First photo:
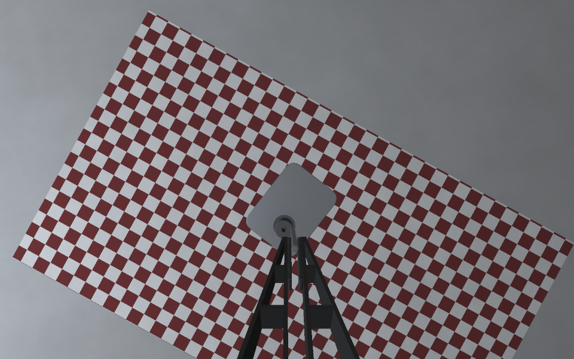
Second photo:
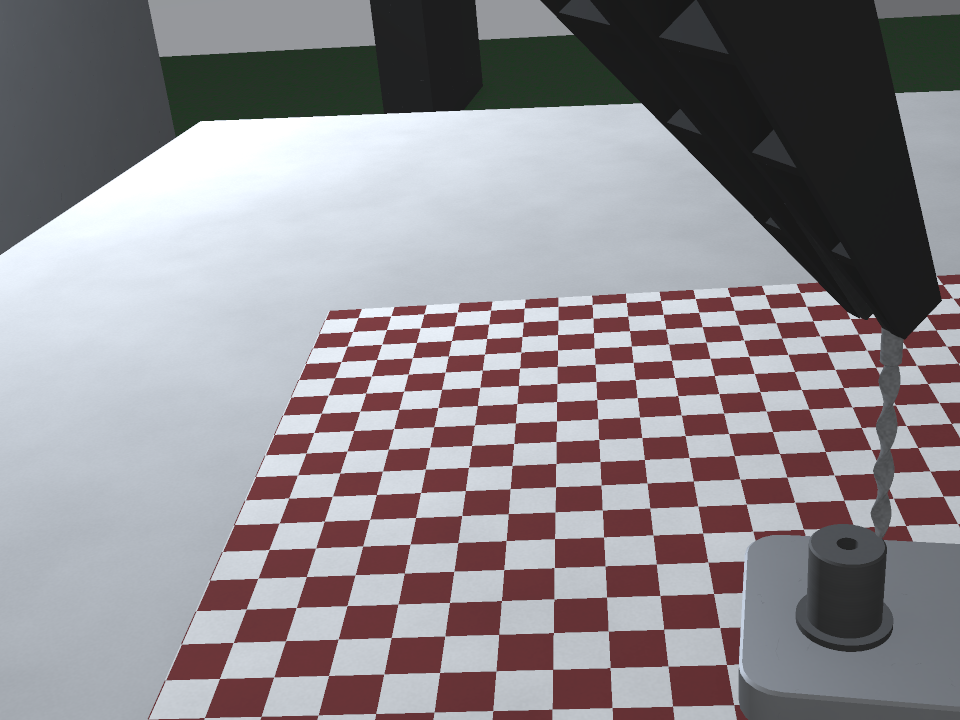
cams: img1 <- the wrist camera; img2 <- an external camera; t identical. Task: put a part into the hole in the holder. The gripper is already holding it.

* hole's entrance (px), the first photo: (284, 229)
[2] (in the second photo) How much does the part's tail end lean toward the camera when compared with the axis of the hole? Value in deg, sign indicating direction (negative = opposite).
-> 0.0
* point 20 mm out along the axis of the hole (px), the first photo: (283, 234)
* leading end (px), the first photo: (292, 228)
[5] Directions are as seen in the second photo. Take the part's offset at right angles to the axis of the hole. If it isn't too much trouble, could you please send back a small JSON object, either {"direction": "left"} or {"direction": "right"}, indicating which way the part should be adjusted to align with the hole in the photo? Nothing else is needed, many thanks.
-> {"direction": "left"}
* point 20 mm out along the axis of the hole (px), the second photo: (852, 450)
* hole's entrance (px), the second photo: (847, 543)
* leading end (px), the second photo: (879, 532)
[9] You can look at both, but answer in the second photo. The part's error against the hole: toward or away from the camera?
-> Toward
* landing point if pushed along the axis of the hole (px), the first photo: (292, 227)
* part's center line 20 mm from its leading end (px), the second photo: (886, 435)
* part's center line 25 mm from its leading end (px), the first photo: (293, 235)
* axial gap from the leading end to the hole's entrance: 0.6 cm
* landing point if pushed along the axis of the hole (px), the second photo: (878, 558)
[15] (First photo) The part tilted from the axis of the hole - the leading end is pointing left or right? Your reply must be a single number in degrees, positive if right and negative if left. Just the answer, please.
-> 0.0
